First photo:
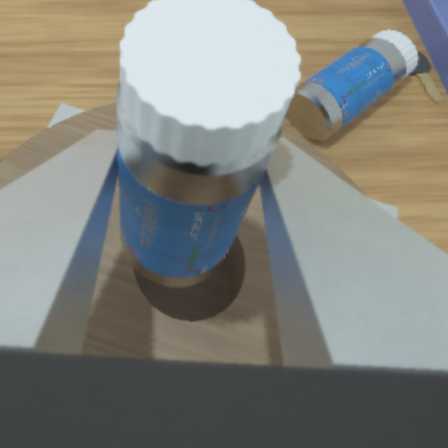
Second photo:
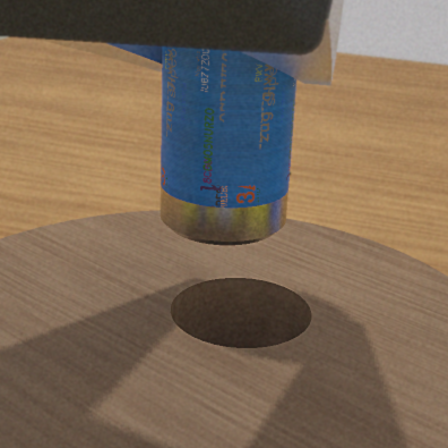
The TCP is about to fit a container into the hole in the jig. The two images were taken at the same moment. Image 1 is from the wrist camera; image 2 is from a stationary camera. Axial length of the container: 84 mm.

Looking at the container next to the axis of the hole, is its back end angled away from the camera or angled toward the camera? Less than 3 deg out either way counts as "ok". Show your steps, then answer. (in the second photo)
Leading end at (223, 222)
30 mm back along its center line: (228, 112)
If it were straight, that would be at (228, 112)
The difference has a component of 0.0 px toward the camera
At about 1.05 px/mm, that's 0.0 / 1.05 = 0.0 mm
Its back end leans asin(0.0 / 30) = 0° that way
Answer: ok

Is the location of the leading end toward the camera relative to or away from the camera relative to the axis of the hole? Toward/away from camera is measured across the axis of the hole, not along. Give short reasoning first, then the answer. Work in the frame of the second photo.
The second photo: leading end at (223, 222), hole at (241, 310)
The first photo: leading end at (175, 231), hole at (189, 259)
Let g be the gap along the axis, d the offset away from the second photo's camera, and s the offset to the right in the second photo
s ≈ -6.0 mm
In the second photo it looks 22.6 mm out along the axis: 0.87 g + 0.49 d + 0.01 s = 22.6
In the first photo it looks -6.5 mm across the axis (right is positive): -0.64 d + 0.77 s = -6.5
Solving: g = 24.4 mm, d = 2.9 mm
Answer: away

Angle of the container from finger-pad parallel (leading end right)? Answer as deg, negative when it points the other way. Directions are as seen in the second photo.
-4
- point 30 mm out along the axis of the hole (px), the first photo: (199, 226)
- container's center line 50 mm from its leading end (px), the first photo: (191, 149)
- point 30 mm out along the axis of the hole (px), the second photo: (246, 207)
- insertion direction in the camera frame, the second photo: [-0.05, 0.94, 0.35]
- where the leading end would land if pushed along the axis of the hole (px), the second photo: (219, 303)
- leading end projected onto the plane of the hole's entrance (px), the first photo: (170, 258)
